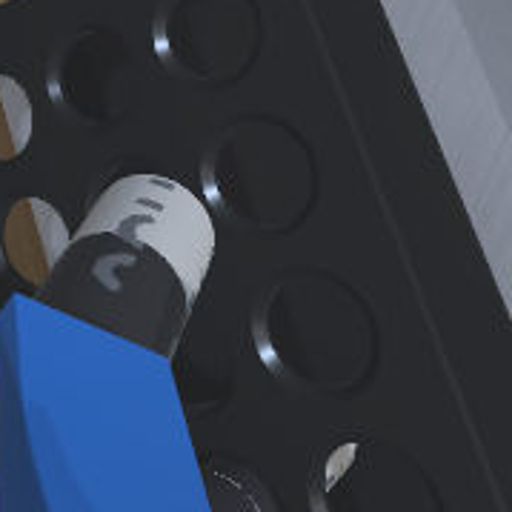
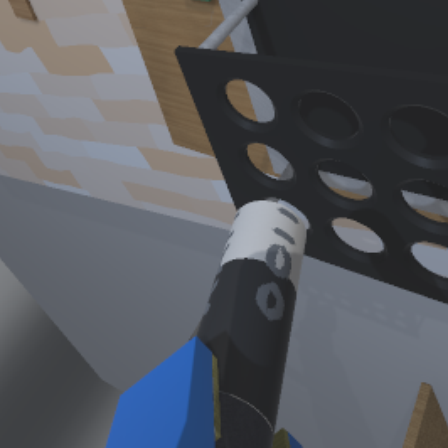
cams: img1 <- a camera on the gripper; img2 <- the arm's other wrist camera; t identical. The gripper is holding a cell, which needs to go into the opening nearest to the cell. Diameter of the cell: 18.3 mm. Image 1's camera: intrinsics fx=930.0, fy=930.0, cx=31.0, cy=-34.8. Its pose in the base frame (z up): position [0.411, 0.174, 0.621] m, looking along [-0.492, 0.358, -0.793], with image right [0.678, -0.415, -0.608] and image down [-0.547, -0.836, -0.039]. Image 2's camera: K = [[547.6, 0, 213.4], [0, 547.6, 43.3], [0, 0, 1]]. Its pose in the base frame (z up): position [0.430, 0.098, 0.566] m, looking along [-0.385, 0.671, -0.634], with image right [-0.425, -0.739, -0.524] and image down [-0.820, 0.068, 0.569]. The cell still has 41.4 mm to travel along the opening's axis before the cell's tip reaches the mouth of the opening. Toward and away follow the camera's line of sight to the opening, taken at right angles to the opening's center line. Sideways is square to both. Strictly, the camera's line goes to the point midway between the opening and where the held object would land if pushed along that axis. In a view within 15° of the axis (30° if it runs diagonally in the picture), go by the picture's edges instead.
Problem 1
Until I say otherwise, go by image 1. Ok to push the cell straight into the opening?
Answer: No. Tilt the cell's tail end 20 degrees toward the top of the picture and 8 degrees further from the camera, pivoting on its tip. Shift the cell 0.27 cm toward the top of the picture and 0.07 cm further from the camera. Then slide it straight in.
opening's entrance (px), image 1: (257, 175)
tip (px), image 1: (153, 230)
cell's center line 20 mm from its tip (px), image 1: (115, 302)
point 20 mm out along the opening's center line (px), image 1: (208, 192)
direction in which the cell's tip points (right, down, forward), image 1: [0.37, -0.21, 0.91]
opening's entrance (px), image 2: (325, 120)
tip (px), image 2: (270, 227)
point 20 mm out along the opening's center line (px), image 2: (297, 167)
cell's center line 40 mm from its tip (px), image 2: (232, 382)
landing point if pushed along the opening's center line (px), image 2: (333, 119)
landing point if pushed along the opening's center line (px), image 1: (266, 188)
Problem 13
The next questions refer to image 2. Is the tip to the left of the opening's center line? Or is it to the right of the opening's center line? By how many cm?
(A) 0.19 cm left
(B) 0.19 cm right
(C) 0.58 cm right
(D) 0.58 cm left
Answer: B
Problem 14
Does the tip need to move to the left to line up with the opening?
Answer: yes
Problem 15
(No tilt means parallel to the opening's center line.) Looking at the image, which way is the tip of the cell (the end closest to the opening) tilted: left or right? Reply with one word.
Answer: left
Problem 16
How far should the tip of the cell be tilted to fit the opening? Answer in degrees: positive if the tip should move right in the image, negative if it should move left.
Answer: +12°
